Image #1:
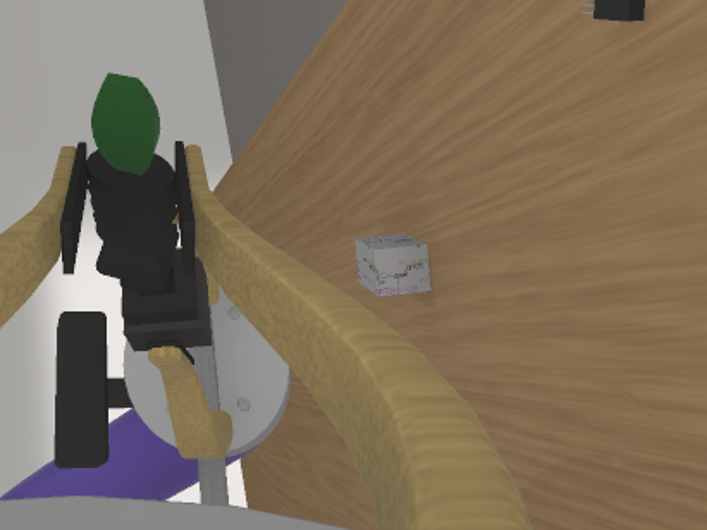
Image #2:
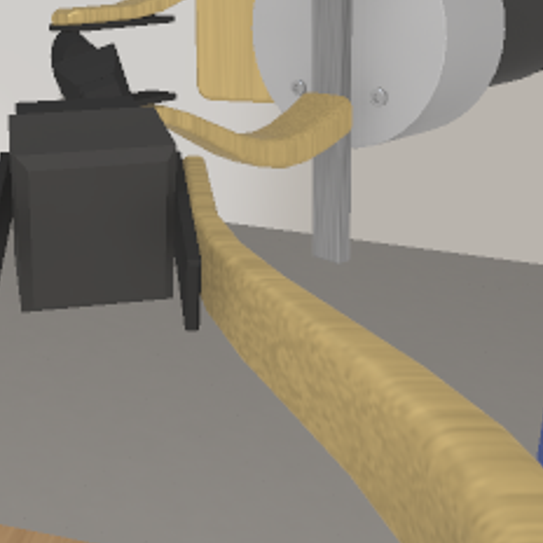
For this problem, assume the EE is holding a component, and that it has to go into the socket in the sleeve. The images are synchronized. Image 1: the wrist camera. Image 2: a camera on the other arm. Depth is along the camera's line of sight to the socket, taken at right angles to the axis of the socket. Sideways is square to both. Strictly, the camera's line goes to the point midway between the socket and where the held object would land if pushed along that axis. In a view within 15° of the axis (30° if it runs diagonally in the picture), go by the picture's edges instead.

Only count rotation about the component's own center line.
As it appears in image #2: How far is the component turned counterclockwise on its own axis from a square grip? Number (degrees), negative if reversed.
16
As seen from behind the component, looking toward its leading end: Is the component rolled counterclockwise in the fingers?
no
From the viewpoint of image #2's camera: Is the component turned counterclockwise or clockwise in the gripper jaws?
counterclockwise
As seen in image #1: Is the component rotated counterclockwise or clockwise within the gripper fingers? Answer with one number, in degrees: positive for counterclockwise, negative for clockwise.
-16
